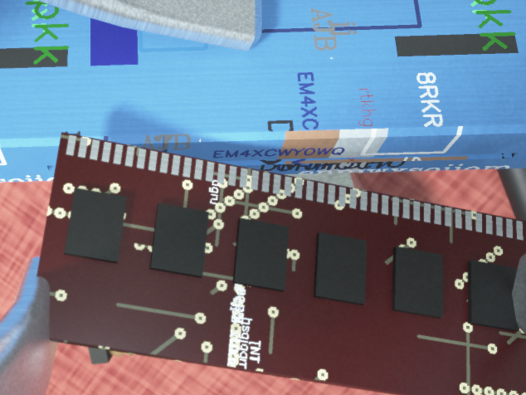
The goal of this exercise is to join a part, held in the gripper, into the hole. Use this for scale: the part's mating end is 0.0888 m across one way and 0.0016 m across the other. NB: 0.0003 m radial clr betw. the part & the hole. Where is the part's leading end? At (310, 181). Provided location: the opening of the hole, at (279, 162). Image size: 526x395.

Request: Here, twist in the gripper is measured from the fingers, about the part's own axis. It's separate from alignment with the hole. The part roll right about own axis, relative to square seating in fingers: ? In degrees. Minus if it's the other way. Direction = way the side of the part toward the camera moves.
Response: 11
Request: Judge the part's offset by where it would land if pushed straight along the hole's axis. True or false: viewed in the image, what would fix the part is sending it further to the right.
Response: False
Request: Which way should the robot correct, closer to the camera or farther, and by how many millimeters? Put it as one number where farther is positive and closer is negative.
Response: +8.0 mm
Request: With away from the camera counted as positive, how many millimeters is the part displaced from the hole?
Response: -8.0 mm
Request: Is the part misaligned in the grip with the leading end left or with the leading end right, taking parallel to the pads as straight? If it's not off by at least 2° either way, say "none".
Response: Right
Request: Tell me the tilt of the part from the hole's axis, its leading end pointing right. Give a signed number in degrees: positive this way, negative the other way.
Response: 8
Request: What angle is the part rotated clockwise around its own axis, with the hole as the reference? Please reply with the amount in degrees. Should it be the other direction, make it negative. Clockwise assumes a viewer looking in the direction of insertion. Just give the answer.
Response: 11
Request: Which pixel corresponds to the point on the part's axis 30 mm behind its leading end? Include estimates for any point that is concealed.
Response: (301, 347)
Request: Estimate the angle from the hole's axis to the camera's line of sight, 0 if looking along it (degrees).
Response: 64°
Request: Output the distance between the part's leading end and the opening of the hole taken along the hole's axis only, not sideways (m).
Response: 0.0084 m
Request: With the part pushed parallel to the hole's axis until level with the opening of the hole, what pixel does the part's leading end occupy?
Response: (306, 138)
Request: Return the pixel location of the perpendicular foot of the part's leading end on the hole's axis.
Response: (283, 202)
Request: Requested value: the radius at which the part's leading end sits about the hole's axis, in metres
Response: 0.0095 m
